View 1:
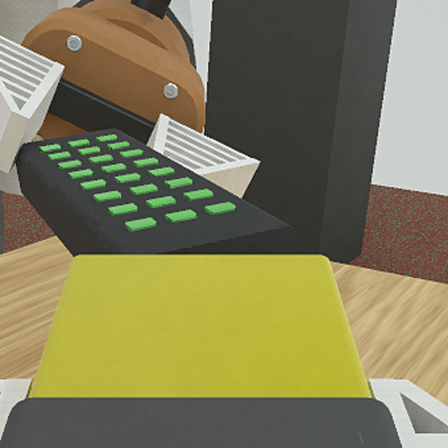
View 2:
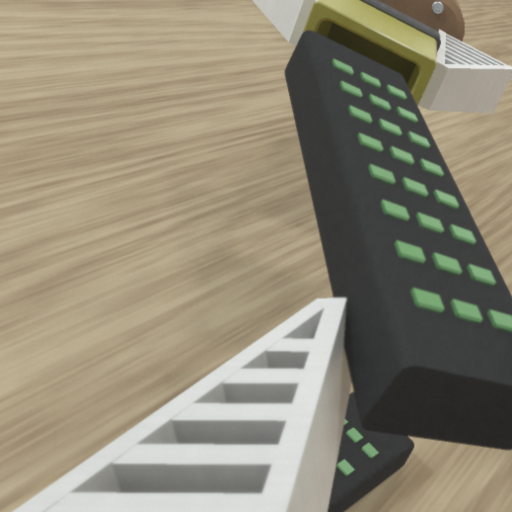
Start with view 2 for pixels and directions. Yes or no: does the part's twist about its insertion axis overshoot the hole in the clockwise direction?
Yes
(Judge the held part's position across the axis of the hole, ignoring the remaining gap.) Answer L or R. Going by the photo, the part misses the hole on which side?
L
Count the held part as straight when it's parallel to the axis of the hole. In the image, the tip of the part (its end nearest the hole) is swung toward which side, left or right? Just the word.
left
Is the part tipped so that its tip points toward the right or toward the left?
Its tip points toward the left.
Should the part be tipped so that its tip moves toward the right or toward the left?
Its tip should move toward the right.
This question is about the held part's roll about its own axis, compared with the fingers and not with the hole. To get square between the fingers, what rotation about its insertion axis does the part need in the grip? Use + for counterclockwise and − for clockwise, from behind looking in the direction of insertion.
33°
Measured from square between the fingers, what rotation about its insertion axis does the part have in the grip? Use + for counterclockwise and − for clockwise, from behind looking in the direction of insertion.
-33°
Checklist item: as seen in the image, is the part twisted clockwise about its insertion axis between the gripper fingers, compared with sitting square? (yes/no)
Yes
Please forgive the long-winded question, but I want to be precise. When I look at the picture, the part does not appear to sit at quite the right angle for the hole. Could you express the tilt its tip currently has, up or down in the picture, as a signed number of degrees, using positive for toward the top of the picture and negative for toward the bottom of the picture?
+15°
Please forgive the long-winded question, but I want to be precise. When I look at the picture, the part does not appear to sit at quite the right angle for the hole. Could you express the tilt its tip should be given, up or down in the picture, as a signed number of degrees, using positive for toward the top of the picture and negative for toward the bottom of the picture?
-15°
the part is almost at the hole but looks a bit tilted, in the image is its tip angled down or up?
its tip is angled up.
